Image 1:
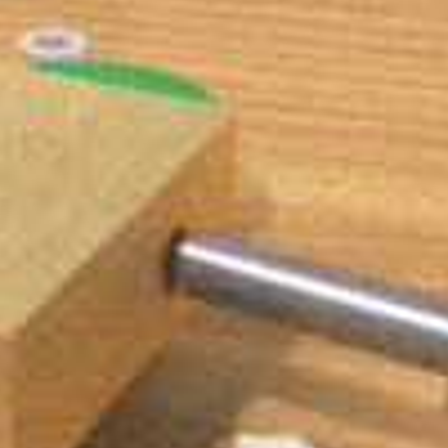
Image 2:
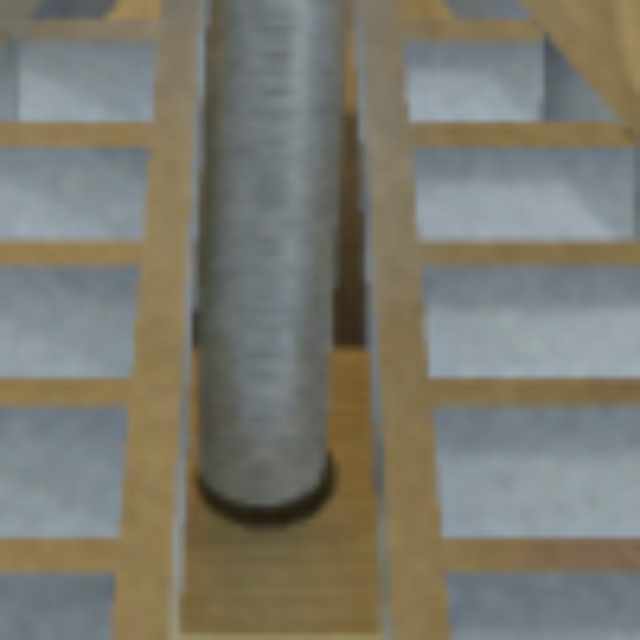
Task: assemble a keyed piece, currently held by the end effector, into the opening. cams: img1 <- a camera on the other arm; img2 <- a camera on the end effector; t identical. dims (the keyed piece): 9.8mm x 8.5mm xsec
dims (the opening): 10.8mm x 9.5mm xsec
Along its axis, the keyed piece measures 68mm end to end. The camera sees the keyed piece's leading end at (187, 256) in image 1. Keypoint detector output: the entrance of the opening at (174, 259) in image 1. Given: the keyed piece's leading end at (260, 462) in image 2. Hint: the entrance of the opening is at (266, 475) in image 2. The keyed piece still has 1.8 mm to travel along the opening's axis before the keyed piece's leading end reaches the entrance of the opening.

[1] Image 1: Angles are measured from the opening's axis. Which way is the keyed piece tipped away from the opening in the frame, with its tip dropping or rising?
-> rising
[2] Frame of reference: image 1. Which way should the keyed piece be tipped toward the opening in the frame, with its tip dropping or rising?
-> dropping
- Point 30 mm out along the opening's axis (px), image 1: (389, 310)
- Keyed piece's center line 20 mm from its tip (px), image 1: (327, 298)
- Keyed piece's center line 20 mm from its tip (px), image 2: (269, 223)
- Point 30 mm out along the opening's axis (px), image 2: (265, 122)
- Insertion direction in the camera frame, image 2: [0.00, 0.83, 0.56]
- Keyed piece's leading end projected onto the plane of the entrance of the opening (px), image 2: (260, 482)
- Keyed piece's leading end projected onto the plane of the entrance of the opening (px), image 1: (175, 253)
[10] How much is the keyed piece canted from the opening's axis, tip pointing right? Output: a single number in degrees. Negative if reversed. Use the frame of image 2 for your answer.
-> -1.8
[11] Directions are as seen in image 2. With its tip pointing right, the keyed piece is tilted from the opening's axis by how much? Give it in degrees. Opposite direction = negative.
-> -1.8
